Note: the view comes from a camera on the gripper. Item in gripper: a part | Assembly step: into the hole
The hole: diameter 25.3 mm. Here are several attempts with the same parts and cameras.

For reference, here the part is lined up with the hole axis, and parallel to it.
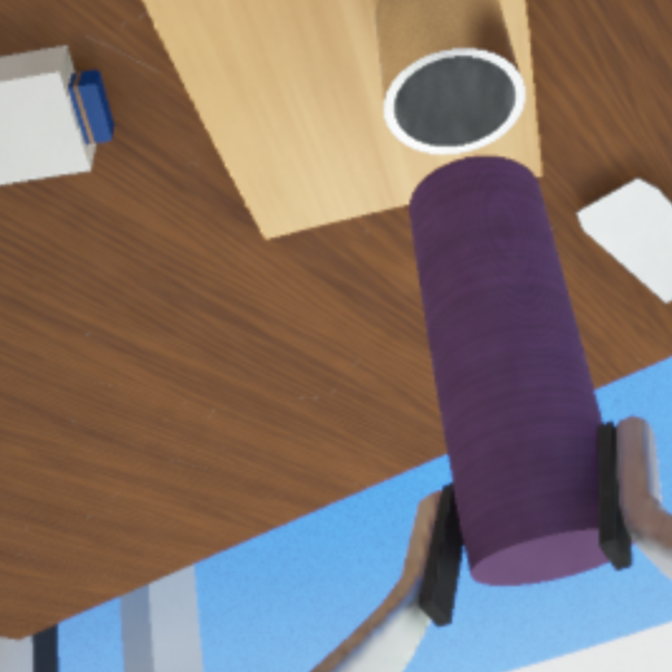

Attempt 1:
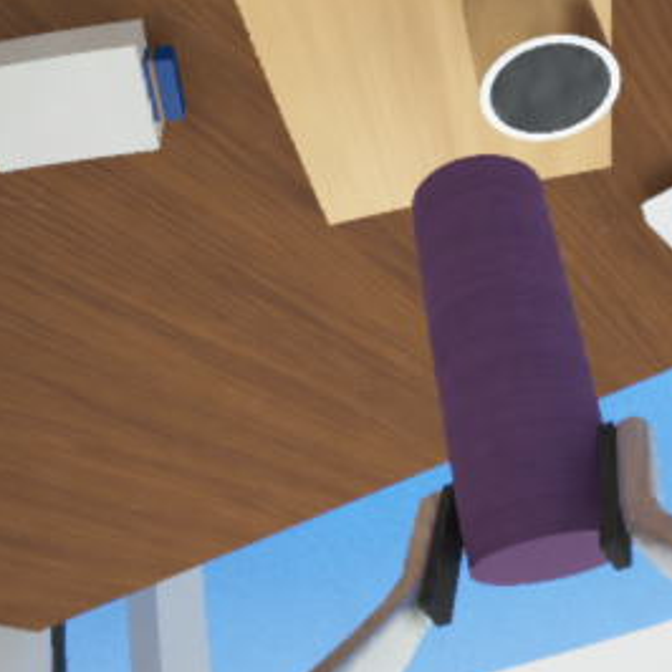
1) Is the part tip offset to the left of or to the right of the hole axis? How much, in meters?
left, 0.0186 m

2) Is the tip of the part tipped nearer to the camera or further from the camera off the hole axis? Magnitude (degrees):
0°
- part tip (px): (477, 200)
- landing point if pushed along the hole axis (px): (459, 106)

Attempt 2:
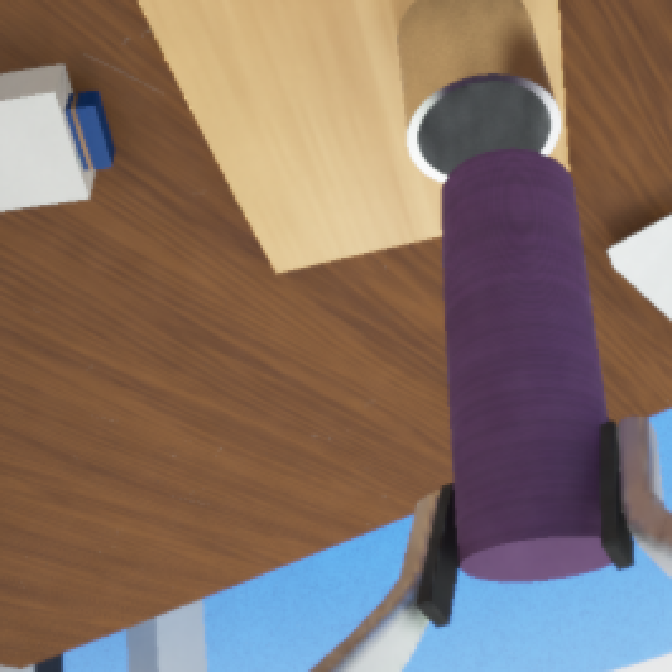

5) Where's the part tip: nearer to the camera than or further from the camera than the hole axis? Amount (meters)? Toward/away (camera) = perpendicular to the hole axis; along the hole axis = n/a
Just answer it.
further, 0.0054 m

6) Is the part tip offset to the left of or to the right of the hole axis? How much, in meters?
right, 0.0017 m

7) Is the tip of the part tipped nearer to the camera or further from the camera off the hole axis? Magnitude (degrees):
nearer, 2°
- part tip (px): (507, 194)
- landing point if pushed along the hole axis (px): (498, 151)

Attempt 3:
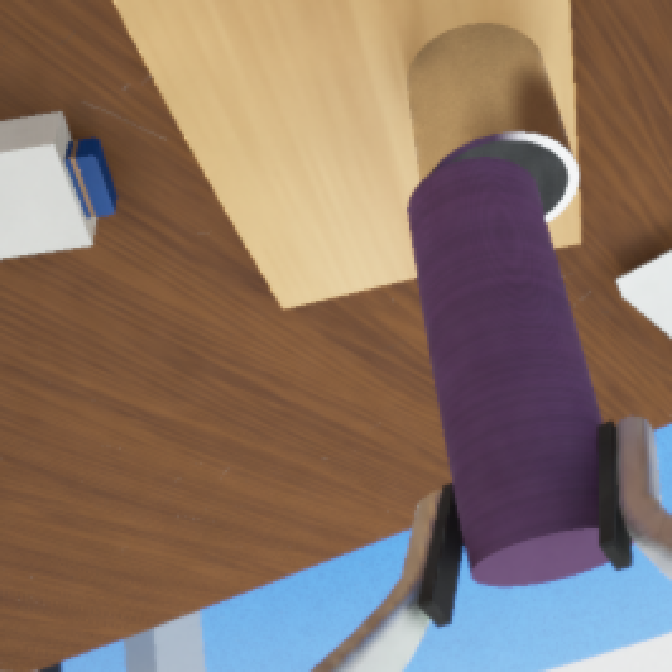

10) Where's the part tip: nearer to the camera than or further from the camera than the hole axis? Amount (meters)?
further, 0.0019 m

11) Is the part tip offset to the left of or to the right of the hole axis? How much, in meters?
left, 0.0055 m

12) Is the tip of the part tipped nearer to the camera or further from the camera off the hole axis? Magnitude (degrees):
0°
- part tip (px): (473, 204)
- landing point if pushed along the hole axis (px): (472, 203)

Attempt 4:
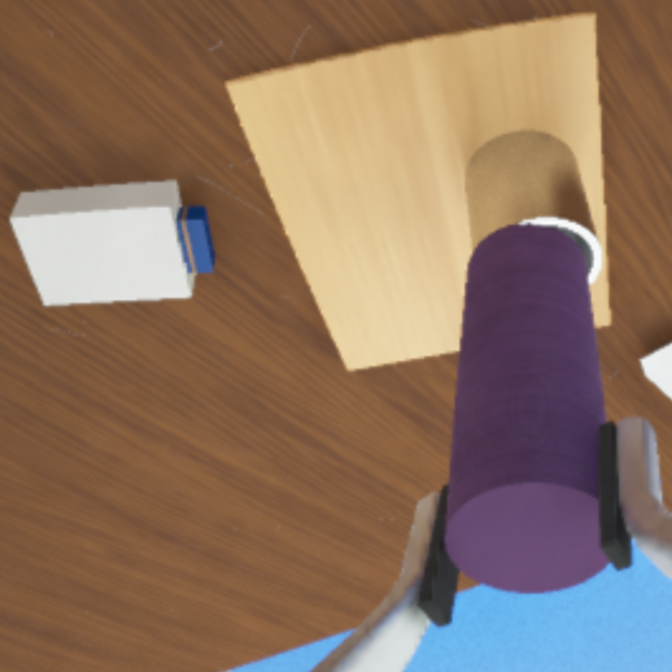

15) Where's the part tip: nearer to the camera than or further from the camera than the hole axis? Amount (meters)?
nearer, 0.0127 m

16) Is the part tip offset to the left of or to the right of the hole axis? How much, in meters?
left, 0.0027 m

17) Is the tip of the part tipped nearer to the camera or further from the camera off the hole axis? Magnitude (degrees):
further, 14°
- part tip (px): (527, 275)
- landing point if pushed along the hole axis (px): (518, 227)

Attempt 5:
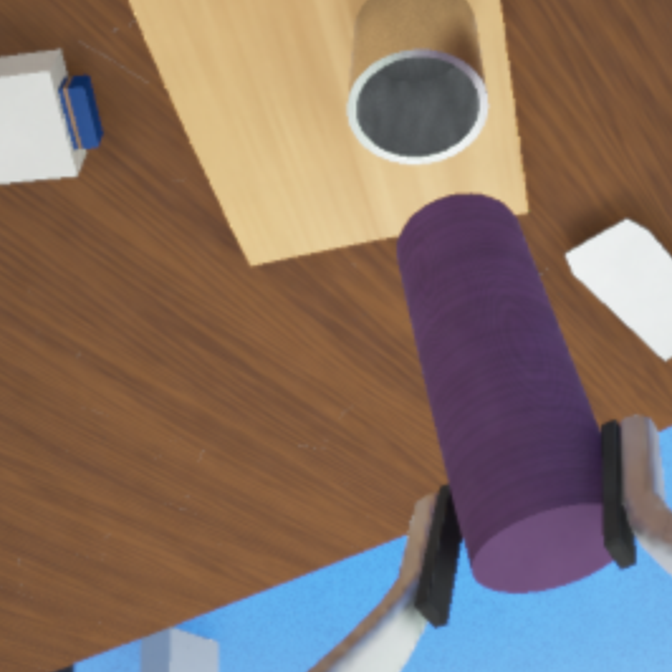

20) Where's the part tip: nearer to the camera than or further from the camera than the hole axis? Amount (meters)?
further, 0.0135 m

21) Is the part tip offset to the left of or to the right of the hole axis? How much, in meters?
right, 0.0061 m

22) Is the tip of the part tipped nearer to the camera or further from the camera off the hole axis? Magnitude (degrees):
further, 4°
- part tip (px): (458, 244)
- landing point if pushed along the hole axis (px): (450, 158)

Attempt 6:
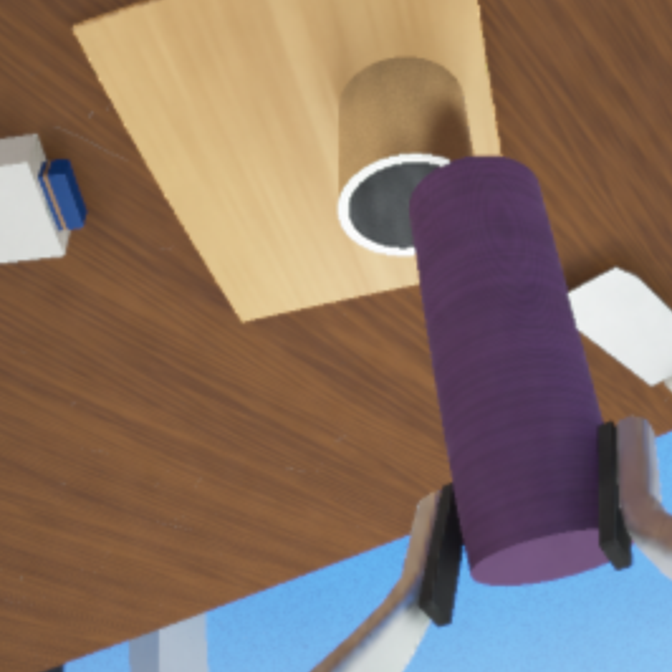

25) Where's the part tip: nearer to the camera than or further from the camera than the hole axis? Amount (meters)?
nearer, 0.0104 m

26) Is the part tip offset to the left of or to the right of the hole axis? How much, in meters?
right, 0.0124 m

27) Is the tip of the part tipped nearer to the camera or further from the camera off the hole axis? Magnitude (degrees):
nearer, 3°
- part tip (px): (474, 201)
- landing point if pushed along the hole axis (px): (468, 161)

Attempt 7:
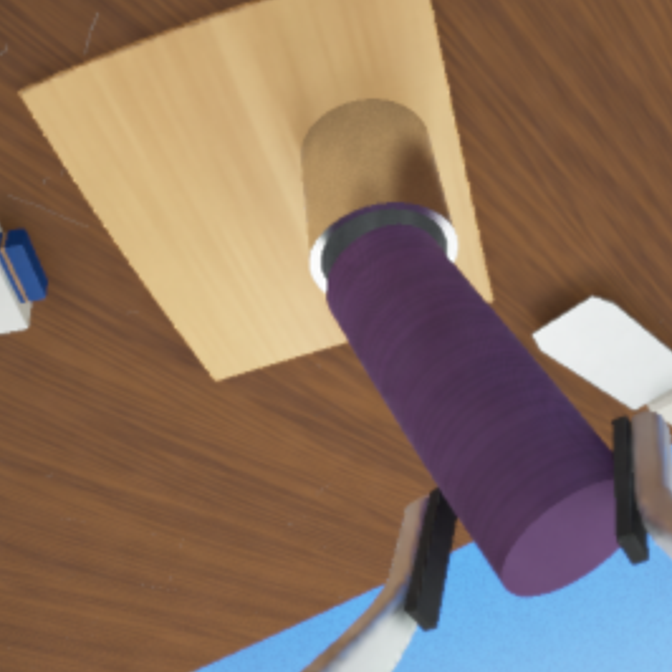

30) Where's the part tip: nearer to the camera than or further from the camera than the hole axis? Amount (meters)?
further, 0.0019 m

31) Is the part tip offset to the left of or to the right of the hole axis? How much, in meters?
left, 0.0007 m

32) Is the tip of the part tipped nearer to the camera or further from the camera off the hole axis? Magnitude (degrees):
further, 10°
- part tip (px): (385, 279)
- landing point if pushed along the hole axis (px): (382, 264)
